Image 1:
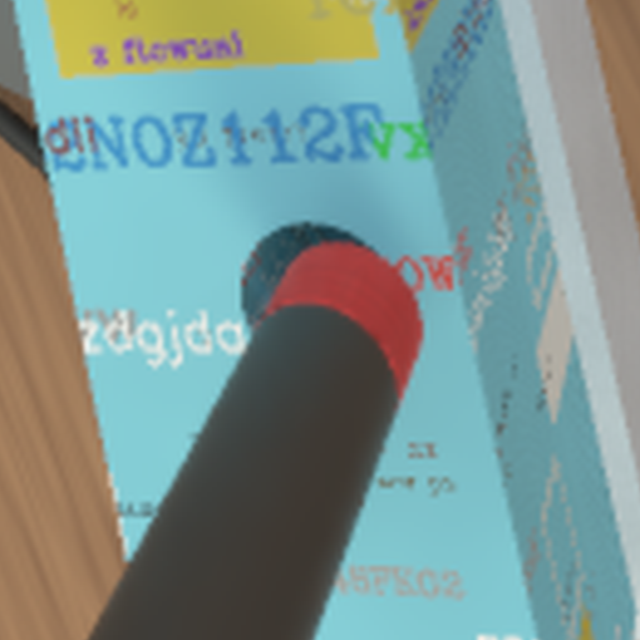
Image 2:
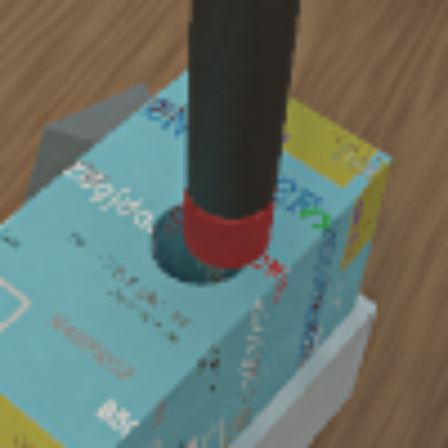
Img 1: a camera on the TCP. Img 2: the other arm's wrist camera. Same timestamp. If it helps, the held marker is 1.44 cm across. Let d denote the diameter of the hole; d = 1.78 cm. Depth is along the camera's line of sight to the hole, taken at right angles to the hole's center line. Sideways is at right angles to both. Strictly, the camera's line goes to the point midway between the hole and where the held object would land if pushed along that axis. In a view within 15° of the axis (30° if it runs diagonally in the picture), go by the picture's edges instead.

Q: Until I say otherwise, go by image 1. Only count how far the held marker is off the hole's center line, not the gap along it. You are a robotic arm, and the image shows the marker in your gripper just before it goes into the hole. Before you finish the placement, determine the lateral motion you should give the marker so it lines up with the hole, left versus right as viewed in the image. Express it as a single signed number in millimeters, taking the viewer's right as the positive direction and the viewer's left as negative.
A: -2.4 mm
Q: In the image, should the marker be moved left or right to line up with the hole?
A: Left
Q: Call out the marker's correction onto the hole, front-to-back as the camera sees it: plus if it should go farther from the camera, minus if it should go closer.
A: +3.6 mm
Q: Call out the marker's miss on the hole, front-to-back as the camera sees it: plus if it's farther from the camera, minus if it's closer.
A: -3.6 mm
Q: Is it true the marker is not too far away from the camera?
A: Yes
